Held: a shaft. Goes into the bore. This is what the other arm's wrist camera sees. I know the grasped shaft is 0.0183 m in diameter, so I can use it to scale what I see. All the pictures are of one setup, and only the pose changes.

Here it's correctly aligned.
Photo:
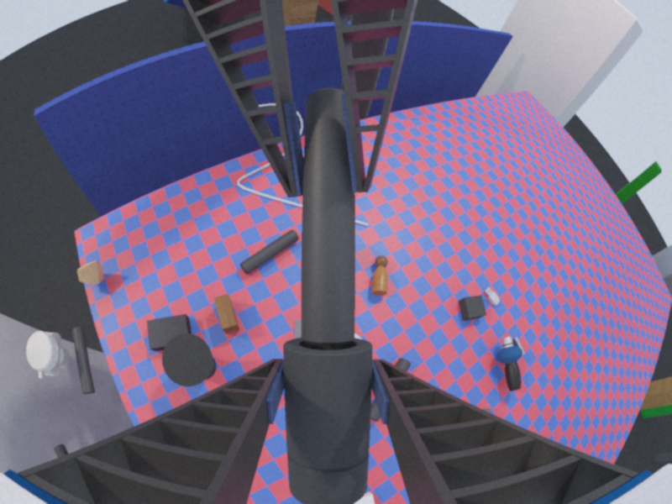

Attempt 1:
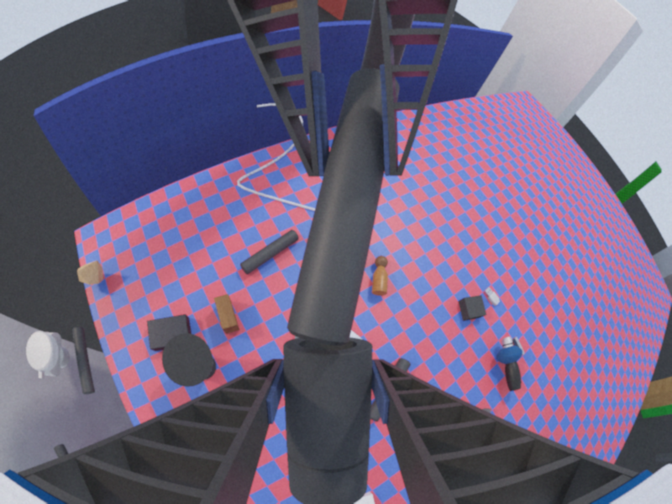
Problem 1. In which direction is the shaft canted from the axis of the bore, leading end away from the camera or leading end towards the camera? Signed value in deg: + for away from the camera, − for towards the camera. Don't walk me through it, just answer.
-4

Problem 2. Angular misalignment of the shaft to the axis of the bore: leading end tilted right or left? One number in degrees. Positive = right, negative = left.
-13

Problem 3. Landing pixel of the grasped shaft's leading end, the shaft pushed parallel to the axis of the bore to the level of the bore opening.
(316, 355)

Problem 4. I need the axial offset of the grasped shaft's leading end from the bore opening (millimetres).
5.0 mm

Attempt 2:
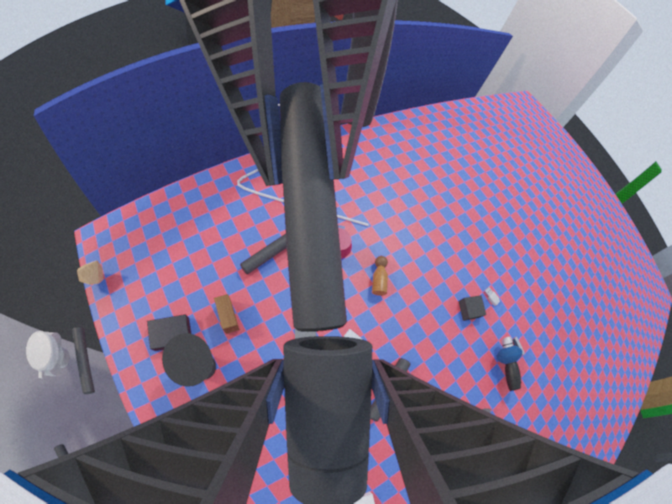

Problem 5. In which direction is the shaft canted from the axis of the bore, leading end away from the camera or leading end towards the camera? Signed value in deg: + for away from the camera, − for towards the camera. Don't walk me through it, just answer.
-2

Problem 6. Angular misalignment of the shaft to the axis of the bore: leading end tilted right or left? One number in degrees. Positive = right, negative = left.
5

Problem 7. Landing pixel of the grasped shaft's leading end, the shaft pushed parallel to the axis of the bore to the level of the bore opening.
(320, 344)

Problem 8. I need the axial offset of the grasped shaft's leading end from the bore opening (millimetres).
5.5 mm

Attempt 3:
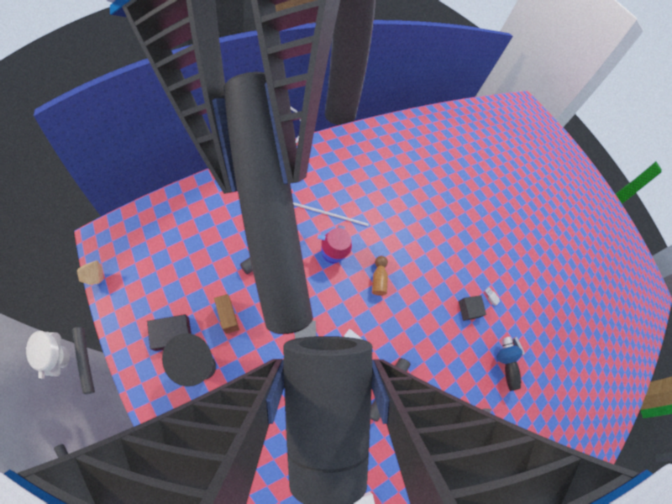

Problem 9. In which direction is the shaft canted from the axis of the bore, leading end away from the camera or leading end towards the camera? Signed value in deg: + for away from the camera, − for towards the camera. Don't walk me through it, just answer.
18

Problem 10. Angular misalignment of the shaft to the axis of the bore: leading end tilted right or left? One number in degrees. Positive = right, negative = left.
10

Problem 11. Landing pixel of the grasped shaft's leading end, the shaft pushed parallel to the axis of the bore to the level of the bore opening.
(290, 337)

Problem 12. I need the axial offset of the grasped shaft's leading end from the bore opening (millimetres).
4.9 mm
